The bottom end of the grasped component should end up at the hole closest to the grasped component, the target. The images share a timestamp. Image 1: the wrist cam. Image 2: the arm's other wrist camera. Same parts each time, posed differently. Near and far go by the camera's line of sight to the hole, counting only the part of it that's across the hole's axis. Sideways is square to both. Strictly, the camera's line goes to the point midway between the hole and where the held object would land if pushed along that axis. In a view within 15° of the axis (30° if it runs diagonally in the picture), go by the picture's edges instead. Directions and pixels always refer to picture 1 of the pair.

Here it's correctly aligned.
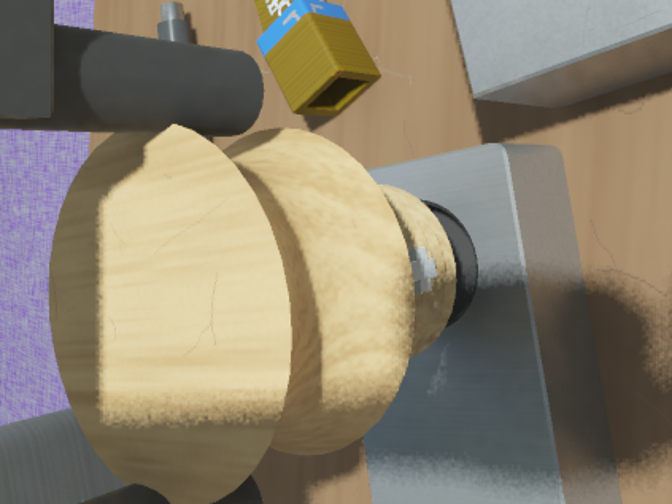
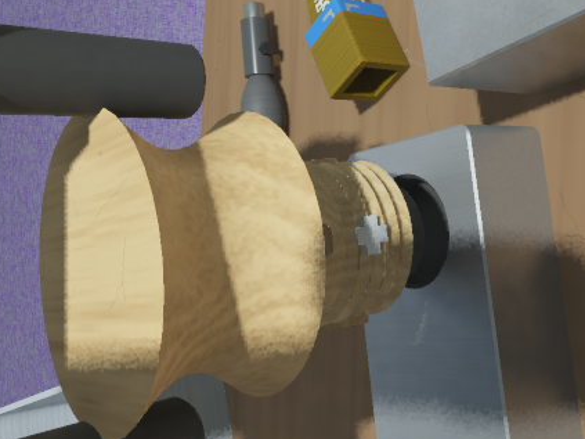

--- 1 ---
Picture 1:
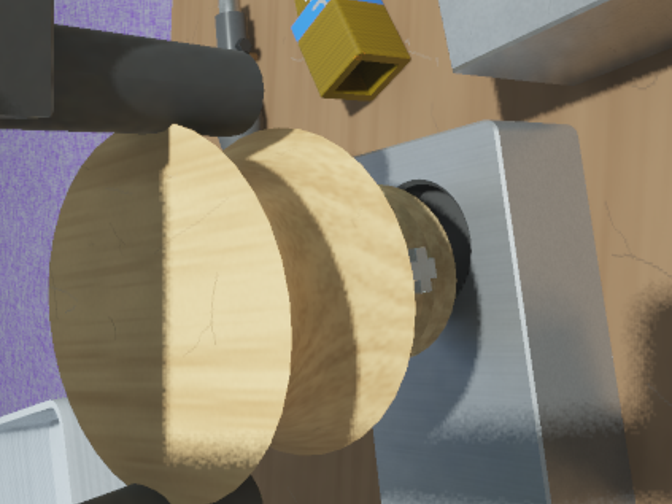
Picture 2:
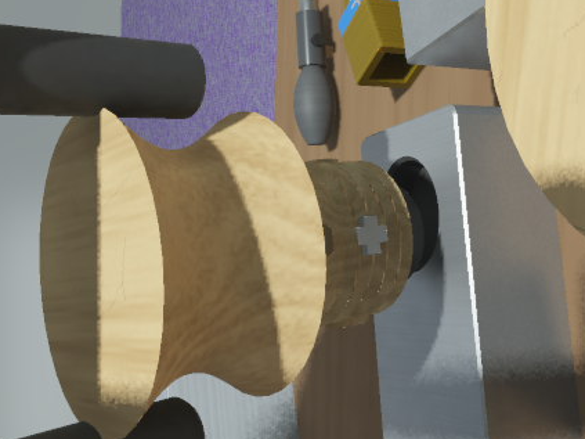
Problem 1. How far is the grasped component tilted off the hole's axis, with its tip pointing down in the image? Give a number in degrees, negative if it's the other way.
-2

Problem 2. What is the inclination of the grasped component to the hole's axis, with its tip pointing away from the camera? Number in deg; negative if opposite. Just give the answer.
11
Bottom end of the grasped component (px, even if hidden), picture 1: (403, 268)
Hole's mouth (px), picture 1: (419, 245)
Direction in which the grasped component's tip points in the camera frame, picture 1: [0.67, 0.00, 0.74]

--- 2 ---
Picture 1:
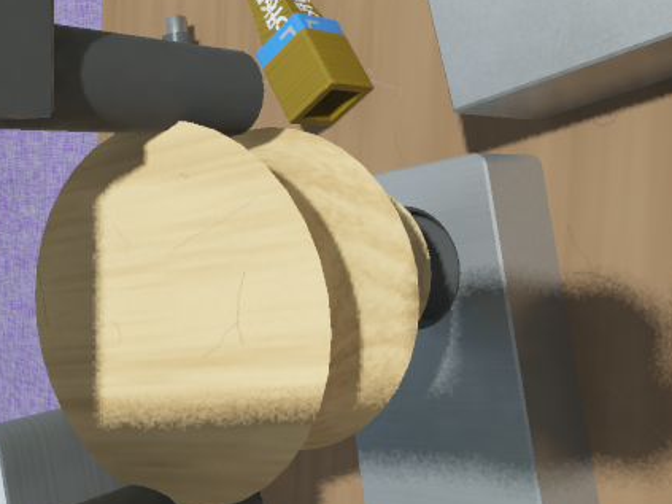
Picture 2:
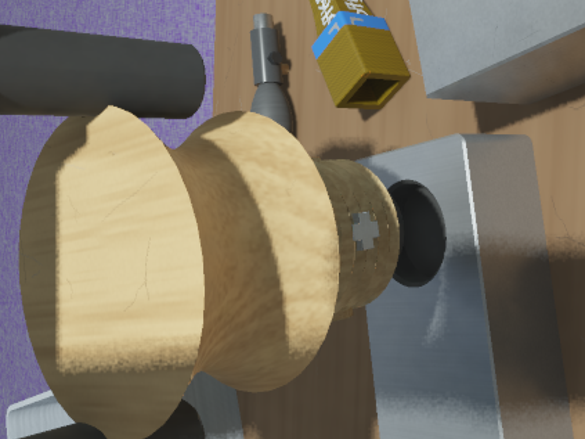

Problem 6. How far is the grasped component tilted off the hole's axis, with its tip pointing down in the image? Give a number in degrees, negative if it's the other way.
-2

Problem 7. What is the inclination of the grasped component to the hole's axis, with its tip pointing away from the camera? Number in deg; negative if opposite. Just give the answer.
10
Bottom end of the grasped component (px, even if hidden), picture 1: (370, 263)
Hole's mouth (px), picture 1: (405, 267)
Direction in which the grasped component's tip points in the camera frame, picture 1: [0.54, 0.00, 0.84]

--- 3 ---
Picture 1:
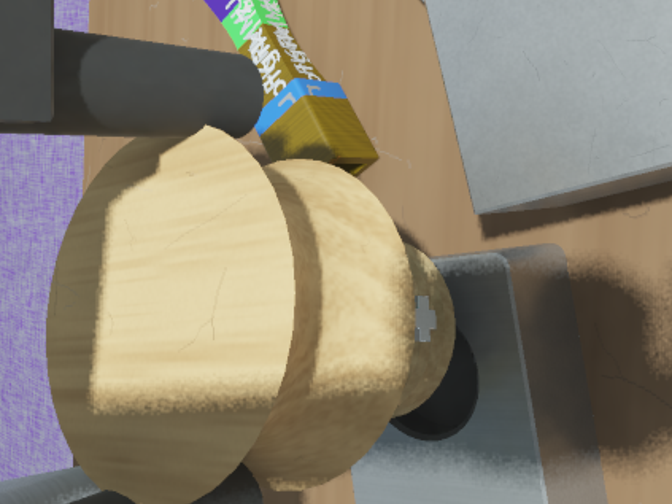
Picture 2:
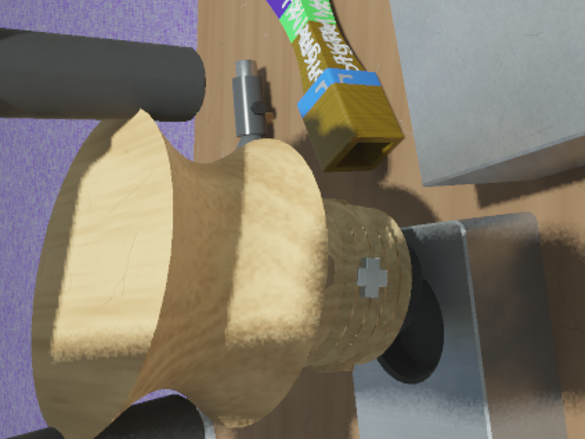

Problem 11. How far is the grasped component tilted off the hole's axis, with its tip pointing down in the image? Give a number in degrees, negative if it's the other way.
11
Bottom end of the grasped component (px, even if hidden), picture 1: (401, 328)
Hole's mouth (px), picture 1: (418, 371)
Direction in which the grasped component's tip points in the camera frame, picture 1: [0.66, 0.20, 0.72]

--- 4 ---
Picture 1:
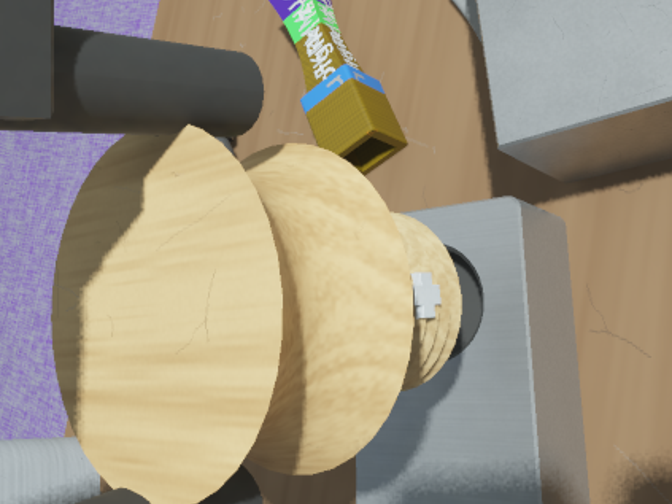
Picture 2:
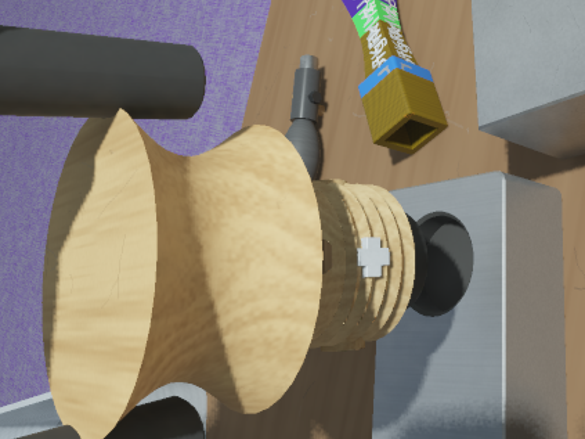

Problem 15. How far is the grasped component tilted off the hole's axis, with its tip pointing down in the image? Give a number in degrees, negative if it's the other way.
-7

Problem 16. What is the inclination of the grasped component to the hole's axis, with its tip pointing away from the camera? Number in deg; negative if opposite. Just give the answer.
-3
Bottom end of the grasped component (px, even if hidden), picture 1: (410, 299)
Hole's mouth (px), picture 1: (429, 302)
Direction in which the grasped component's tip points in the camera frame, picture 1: [0.70, 0.10, 0.71]
